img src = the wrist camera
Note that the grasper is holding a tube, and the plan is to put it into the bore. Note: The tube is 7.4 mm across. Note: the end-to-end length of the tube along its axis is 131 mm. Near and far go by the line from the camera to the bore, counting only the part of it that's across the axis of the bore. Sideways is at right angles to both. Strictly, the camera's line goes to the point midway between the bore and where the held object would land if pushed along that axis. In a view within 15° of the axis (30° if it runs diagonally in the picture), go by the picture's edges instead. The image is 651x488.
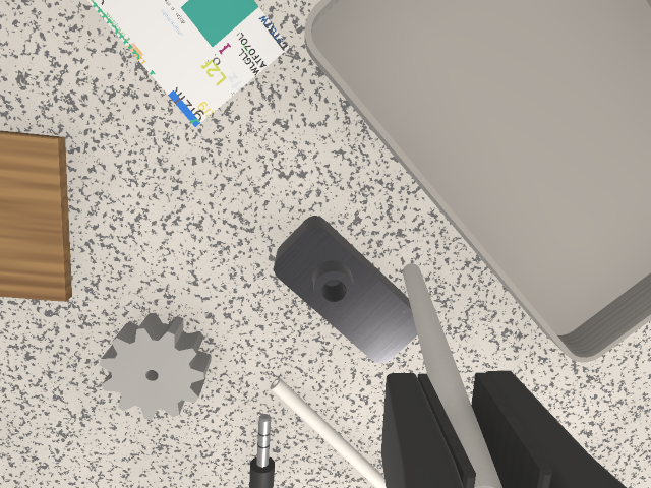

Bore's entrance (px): (334, 290)
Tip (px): (411, 272)
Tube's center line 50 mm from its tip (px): (425, 316)
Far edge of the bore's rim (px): (338, 300)
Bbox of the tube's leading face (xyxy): [402, 263, 420, 280]
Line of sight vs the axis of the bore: 22 deg
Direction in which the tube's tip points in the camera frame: [0.09, -0.22, 0.97]
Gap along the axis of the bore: 0.7 mm
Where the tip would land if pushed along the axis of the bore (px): (411, 271)

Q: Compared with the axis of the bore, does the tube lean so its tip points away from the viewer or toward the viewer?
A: Away

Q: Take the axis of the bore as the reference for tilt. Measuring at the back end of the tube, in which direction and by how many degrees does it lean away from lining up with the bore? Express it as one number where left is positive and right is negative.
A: +5°

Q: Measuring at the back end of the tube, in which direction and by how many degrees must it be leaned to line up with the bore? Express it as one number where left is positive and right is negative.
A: -5°
